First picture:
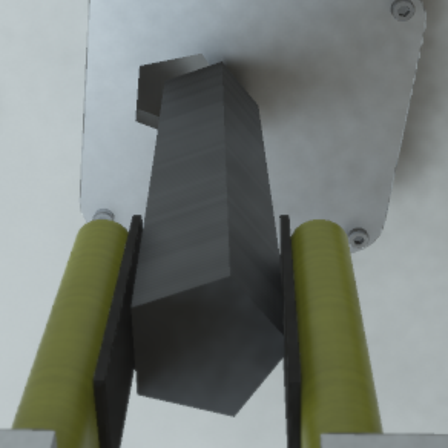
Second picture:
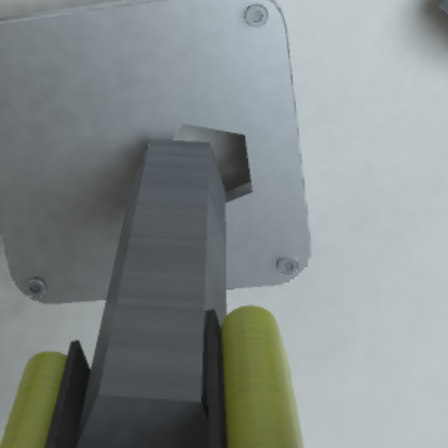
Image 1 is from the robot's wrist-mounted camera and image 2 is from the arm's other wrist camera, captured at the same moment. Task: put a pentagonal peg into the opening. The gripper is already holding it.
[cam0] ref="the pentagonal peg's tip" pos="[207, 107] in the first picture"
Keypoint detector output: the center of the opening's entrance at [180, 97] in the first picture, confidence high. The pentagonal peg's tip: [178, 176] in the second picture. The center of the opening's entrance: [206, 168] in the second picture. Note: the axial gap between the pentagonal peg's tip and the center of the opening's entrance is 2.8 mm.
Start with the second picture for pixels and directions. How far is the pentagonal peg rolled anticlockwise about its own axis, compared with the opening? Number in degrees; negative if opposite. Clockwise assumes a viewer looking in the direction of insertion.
7
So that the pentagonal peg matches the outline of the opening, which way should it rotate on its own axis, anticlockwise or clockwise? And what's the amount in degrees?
clockwise, 7 deg
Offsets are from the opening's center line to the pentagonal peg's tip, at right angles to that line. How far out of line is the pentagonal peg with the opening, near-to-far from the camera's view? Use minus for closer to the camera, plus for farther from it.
+1 mm
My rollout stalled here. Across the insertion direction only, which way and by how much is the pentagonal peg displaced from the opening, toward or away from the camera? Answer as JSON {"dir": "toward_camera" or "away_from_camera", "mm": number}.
{"dir": "away_from_camera", "mm": 1}
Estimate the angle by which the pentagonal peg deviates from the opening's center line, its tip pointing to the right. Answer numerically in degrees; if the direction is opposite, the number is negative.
-2
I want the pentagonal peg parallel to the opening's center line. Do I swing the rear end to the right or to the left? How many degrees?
left, 2 deg
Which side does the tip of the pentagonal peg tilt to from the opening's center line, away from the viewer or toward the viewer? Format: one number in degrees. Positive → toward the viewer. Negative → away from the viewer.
5
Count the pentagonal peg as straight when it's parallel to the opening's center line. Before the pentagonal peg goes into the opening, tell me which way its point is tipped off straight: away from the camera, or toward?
Toward
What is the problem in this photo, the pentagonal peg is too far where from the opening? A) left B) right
A
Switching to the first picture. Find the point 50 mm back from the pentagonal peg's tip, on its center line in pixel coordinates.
[206, 267]
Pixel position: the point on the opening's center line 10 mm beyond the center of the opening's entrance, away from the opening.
[178, 124]
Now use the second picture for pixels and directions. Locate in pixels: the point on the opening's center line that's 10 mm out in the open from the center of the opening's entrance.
[204, 189]
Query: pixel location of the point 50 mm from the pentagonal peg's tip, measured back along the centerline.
[158, 359]
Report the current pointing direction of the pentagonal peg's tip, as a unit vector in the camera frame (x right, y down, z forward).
[0.07, -0.38, 0.92]
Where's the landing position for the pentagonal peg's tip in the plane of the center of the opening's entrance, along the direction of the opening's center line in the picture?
[179, 170]
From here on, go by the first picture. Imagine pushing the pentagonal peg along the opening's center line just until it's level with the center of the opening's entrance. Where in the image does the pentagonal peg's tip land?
[207, 100]
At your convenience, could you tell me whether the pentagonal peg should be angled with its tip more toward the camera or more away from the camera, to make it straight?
Toward
